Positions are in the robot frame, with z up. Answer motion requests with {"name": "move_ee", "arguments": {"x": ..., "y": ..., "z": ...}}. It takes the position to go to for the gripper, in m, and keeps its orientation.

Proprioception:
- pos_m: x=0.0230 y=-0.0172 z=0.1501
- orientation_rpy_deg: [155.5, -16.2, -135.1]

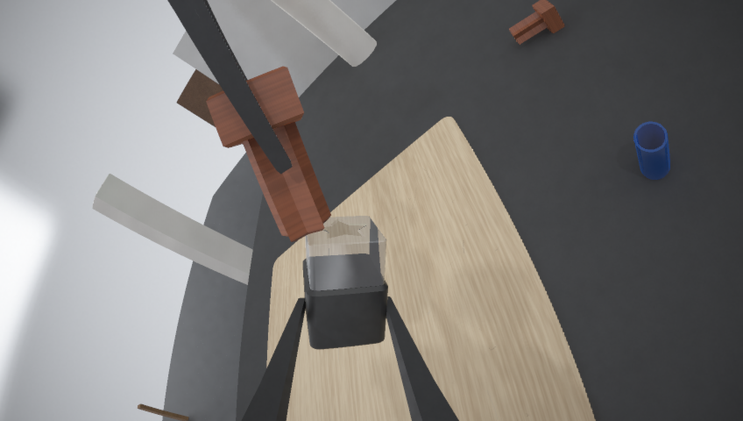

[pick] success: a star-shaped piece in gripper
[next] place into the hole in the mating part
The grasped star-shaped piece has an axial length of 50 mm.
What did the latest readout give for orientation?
[155.5, -16.2, -135.1]
